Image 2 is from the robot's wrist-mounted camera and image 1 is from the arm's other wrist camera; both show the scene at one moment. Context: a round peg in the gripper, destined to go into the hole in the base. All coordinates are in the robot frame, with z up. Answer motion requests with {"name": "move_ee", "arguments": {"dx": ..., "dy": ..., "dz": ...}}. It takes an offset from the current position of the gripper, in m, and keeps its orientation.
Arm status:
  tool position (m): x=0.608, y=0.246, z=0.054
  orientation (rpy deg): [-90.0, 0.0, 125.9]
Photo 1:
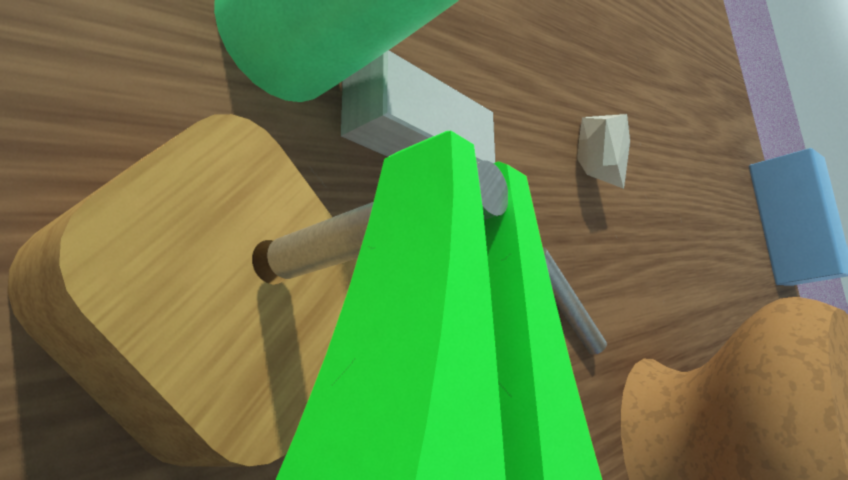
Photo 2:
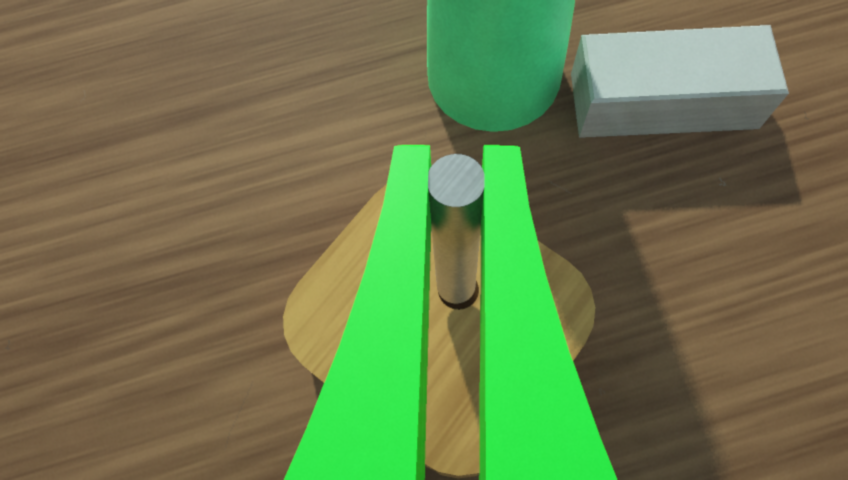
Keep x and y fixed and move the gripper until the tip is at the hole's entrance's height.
{"name": "move_ee", "arguments": {"dx": 0.000, "dy": 0.000, "dz": -0.004}}
